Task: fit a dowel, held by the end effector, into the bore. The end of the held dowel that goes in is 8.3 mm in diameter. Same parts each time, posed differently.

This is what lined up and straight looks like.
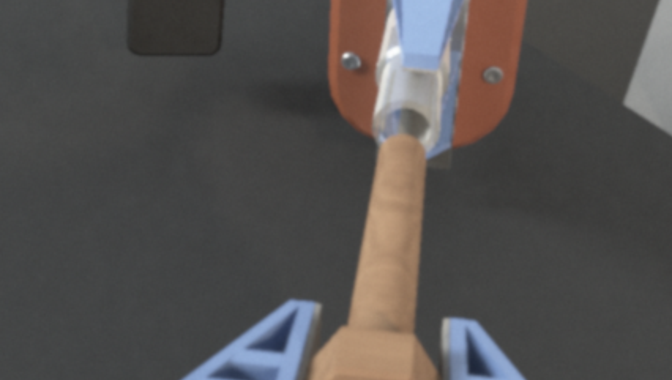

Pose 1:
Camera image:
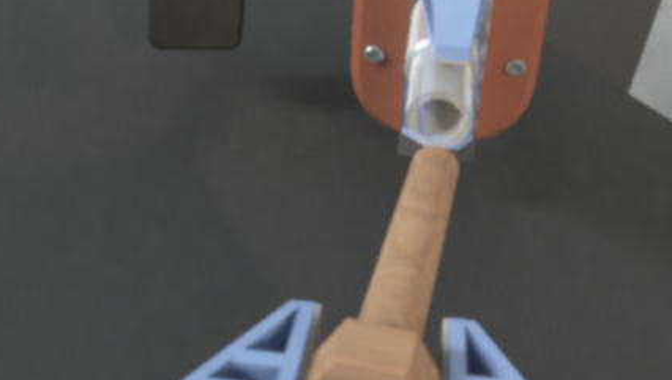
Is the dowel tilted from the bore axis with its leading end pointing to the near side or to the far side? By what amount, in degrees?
far side, 3.1°

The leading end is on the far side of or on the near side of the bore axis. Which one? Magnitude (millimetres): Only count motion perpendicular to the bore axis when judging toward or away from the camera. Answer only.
far side, 3 mm

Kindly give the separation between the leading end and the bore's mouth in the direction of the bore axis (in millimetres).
10 mm

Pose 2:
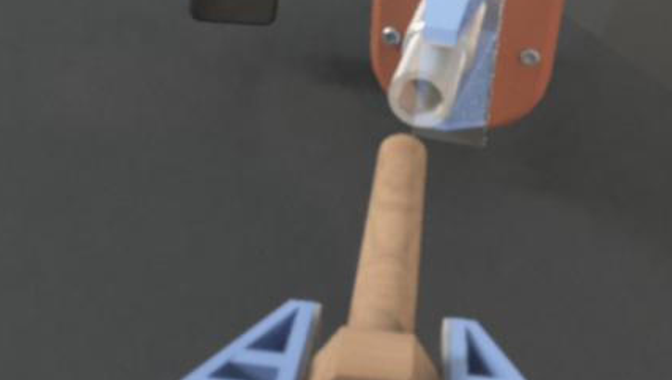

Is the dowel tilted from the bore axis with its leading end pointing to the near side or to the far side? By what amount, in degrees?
far side, 3.2°

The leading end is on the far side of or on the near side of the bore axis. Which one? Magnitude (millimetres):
far side, 2 mm

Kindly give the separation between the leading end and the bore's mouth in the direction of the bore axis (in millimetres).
16 mm

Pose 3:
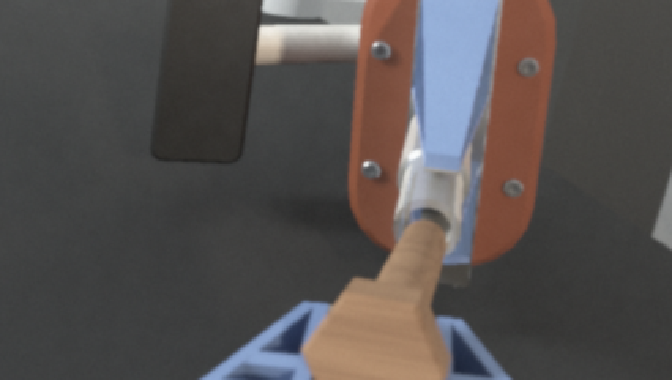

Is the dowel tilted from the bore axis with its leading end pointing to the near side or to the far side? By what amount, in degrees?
far side, 14.8°

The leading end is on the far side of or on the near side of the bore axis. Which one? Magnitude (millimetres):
0 mm

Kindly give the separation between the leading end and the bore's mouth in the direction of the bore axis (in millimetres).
5 mm

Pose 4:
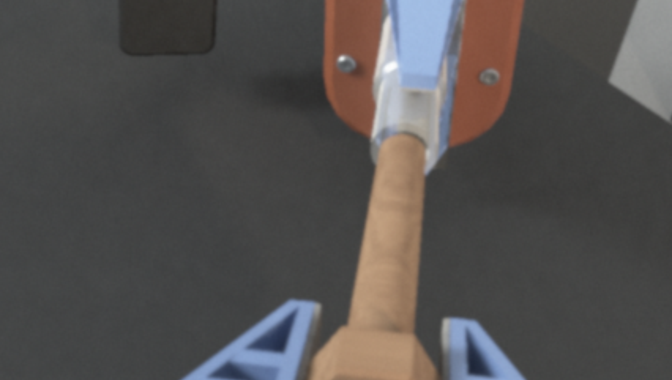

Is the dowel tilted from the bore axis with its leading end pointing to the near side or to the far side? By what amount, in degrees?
far side, 3.1°

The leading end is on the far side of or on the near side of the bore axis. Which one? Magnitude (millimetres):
near side, 4 mm

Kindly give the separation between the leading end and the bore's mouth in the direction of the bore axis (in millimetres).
6 mm

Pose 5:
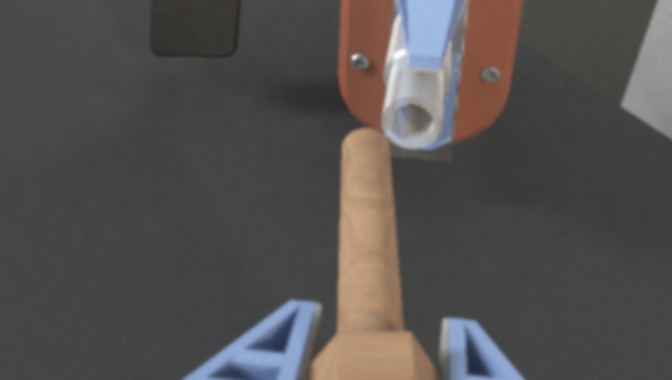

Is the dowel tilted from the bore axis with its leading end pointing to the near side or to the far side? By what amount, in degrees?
near side, 0.6°

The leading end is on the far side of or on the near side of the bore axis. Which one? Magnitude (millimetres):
near side, 8 mm

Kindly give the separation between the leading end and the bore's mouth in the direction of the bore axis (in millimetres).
23 mm

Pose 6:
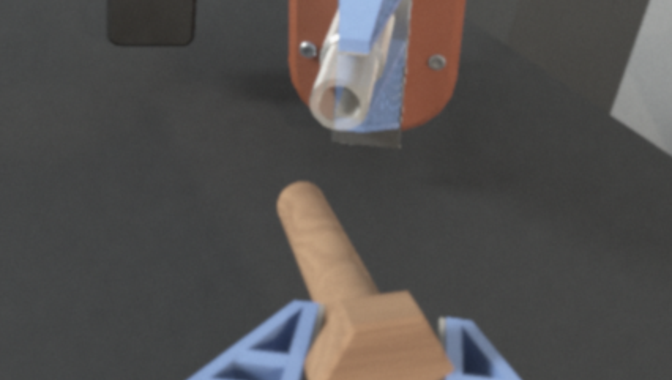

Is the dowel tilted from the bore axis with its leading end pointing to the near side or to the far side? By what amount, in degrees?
far side, 21.0°

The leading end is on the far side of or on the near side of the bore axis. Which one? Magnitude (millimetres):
far side, 4 mm

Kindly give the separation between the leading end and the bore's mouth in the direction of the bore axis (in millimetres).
29 mm

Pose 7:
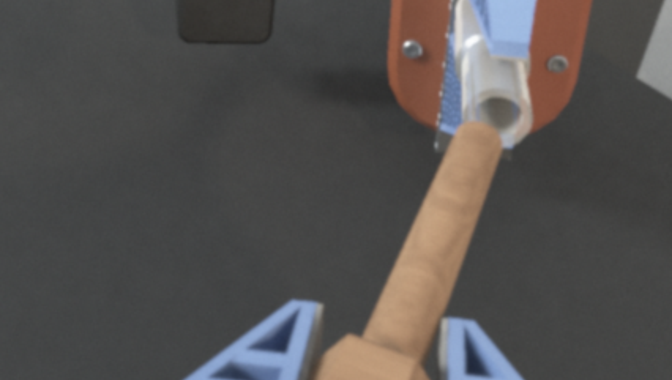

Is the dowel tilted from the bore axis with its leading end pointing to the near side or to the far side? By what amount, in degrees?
near side, 5.3°

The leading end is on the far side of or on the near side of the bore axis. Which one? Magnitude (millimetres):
near side, 2 mm

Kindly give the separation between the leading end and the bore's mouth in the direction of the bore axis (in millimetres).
9 mm
